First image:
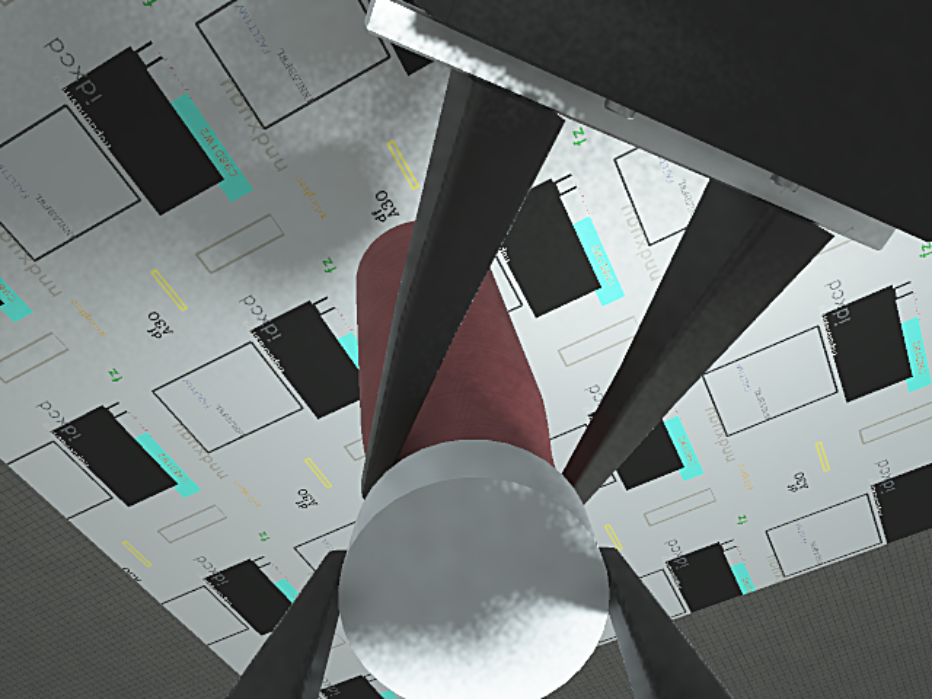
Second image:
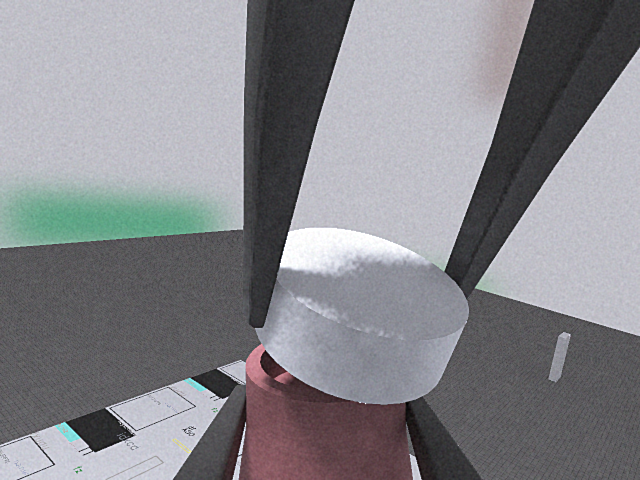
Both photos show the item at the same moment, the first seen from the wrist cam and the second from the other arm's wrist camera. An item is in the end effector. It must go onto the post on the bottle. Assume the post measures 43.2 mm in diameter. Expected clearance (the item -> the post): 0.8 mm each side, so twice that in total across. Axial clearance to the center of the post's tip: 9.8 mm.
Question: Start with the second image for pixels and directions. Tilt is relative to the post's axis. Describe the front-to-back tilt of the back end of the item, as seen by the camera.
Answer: Leaning toward the camera
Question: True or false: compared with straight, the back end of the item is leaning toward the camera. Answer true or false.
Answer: true
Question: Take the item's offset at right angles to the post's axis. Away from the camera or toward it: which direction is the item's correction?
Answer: Away from the camera.
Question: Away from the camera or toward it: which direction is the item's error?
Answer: Toward the camera.
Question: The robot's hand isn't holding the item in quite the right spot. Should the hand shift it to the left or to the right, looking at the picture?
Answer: It should shift it to the left.
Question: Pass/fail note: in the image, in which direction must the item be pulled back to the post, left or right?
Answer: Left
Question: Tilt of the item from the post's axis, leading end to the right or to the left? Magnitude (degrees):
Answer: 14.6 degrees left
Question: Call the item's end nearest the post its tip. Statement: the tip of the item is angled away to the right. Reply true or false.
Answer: false
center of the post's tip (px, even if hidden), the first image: (478, 539)
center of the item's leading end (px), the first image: (472, 550)
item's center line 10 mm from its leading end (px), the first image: (473, 578)
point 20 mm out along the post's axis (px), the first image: (494, 615)
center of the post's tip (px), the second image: (325, 357)
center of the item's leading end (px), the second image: (349, 332)
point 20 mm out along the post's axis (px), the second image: (326, 286)
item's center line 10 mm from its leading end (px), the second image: (360, 299)
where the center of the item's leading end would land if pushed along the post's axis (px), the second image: (348, 368)
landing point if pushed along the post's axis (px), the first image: (465, 515)
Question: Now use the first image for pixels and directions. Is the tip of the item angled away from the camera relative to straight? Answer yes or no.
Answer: yes
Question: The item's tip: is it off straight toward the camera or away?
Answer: Away, by 18.8°.
